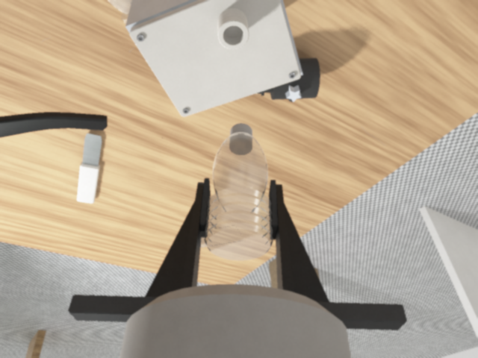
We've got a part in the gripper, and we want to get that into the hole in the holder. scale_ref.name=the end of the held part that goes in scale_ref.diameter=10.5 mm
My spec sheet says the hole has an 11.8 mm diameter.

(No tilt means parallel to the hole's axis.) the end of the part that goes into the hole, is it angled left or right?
right
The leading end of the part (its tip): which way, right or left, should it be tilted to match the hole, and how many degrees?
Left, 5°
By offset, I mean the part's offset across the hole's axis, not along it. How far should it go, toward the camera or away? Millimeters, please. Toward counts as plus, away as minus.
+9.6 mm
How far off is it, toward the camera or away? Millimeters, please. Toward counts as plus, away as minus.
-9.6 mm
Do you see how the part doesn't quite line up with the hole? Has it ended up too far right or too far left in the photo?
It's ended up too far left.
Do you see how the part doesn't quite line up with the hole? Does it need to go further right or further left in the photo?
It needs to go further right.
